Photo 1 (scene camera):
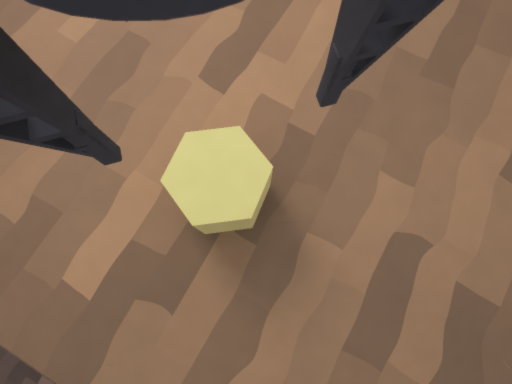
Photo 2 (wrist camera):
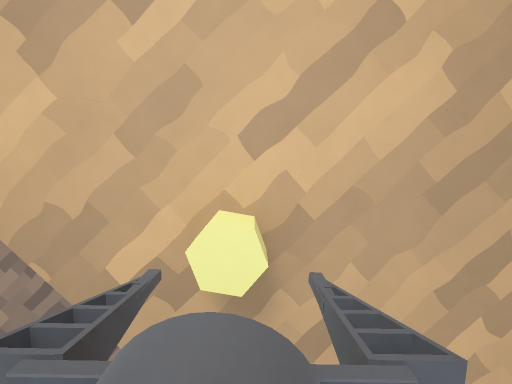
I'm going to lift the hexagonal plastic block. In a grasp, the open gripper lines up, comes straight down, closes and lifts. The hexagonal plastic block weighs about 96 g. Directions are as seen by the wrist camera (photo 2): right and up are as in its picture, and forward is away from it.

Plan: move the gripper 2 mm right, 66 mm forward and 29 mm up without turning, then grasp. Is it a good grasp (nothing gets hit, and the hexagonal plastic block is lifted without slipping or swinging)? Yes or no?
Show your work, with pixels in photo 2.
Open fingertips: (192, 216) and (295, 218)
Their height above the table: 12 mm
Way in: clear.
The fingers overlap it by 29 mm from their tips.
They only catch its edge, so the first finger pushes it aside.
Answer: No

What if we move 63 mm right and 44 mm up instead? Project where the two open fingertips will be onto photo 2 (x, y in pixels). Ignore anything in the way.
(266, 200) and (412, 203)

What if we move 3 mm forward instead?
(163, 273) and (307, 276)
